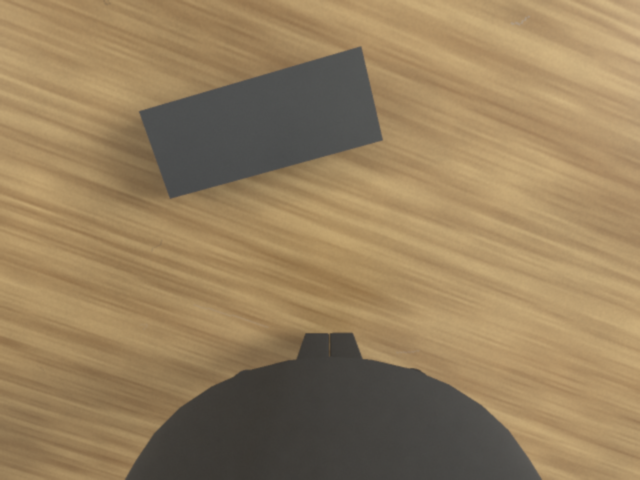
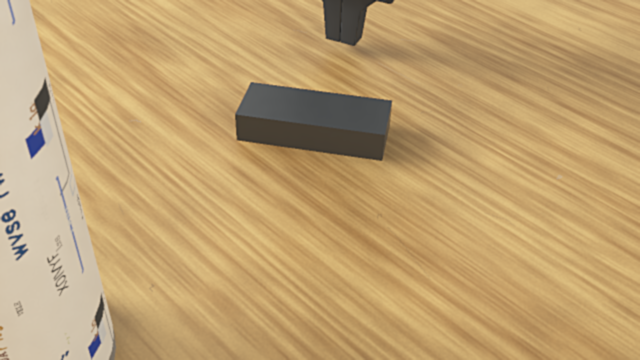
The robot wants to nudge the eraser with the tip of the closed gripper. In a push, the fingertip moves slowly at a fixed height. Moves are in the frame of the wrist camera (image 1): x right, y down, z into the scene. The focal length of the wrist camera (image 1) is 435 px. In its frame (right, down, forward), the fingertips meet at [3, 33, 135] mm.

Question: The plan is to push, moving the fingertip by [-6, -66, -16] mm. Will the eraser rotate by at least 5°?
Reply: Yes.

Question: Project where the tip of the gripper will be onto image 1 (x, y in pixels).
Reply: [309, 119]

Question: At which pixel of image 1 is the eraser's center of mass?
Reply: [264, 126]

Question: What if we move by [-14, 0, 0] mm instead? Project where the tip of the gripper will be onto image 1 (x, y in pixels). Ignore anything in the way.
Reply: [284, 346]
